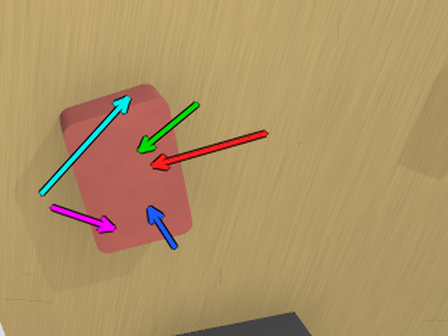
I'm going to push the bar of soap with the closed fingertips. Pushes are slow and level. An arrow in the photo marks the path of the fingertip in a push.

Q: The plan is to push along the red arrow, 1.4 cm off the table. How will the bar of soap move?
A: It slides along with almost no turn.
